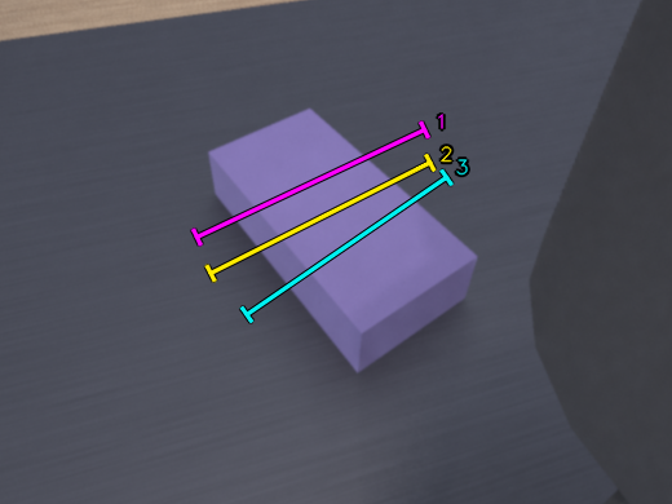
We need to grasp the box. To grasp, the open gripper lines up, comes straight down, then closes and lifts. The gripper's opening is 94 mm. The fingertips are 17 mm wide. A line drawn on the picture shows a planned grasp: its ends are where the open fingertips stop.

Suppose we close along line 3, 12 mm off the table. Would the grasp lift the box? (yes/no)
yes
